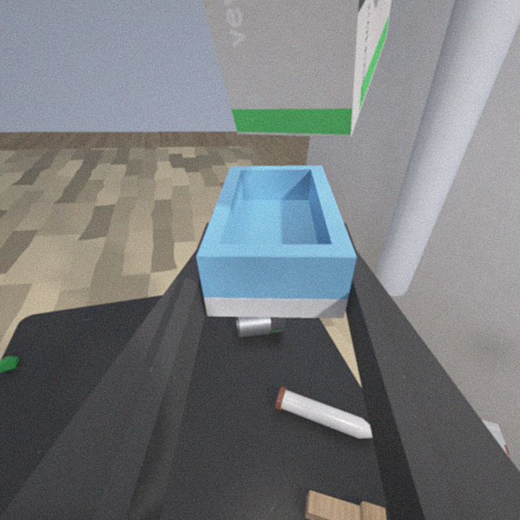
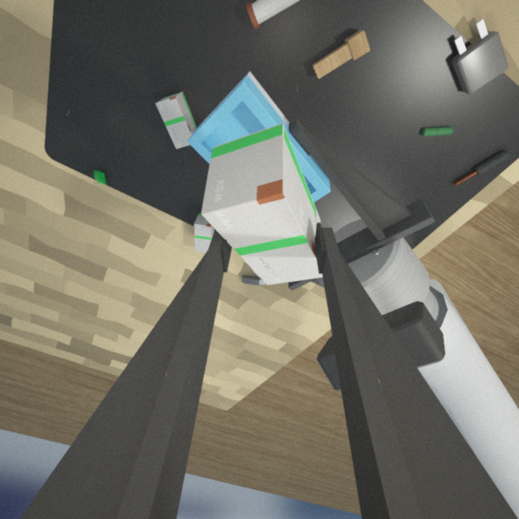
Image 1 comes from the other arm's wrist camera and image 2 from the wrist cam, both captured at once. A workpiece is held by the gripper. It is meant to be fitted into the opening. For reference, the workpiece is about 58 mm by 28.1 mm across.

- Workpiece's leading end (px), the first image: [320, 80]
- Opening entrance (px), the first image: [275, 198]
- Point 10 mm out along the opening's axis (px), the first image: [275, 171]
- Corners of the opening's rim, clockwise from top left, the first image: [240, 170], [311, 169], [332, 244], [219, 244]
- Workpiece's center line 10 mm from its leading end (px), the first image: [320, 39]
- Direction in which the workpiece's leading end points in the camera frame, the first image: [0.19, 0.60, 0.77]
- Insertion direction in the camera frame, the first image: [0.03, 0.81, 0.59]
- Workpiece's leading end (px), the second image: [274, 188]
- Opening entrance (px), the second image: [260, 167]
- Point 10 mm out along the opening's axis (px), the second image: [258, 175]
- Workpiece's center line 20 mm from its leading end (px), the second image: [273, 224]
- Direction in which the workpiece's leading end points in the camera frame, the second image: [0.04, -0.87, 0.49]
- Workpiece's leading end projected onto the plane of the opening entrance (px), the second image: [279, 154]
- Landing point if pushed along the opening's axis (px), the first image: [311, 199]

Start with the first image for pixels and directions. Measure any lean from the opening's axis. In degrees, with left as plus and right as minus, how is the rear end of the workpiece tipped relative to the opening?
+8°

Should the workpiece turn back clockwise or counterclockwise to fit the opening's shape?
counterclockwise

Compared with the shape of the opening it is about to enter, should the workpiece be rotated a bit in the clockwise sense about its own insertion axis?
No

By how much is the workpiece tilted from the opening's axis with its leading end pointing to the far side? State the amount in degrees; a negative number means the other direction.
17

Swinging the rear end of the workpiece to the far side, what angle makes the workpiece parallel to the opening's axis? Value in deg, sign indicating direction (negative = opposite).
17

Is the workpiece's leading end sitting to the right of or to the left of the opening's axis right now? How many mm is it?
13 mm right

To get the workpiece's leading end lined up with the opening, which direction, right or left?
Left

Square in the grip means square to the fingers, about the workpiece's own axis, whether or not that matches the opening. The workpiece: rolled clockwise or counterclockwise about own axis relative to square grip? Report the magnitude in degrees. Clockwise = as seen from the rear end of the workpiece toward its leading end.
21 degrees counterclockwise
